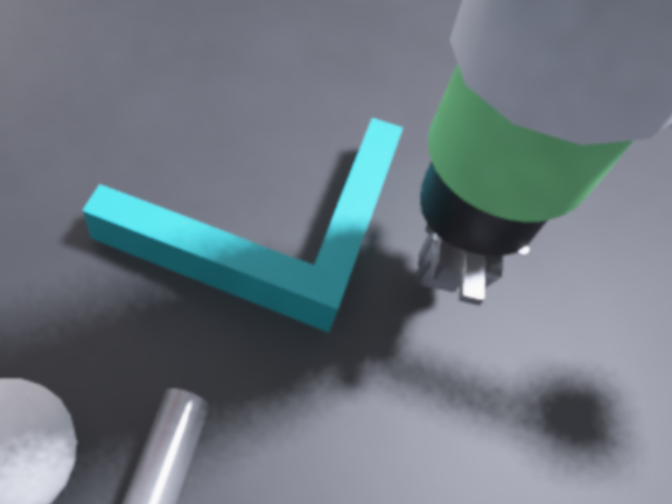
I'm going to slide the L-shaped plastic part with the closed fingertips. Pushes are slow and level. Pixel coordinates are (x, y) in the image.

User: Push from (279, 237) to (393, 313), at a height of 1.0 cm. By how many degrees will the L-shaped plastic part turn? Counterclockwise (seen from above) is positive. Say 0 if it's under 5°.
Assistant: 0
